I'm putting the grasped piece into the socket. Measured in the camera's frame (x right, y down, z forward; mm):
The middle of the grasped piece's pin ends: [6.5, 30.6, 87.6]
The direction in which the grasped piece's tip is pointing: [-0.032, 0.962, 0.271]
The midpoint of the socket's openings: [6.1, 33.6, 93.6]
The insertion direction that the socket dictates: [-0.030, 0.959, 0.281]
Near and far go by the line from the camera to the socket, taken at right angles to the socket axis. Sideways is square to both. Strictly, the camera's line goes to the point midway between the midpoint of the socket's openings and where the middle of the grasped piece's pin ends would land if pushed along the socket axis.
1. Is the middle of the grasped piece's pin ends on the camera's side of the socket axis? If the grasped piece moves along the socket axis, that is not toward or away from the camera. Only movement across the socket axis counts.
yes
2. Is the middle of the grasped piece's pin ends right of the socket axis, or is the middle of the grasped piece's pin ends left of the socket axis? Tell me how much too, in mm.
0.7 mm right
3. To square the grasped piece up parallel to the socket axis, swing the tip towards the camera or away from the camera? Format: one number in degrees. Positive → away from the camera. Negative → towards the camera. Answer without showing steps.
1
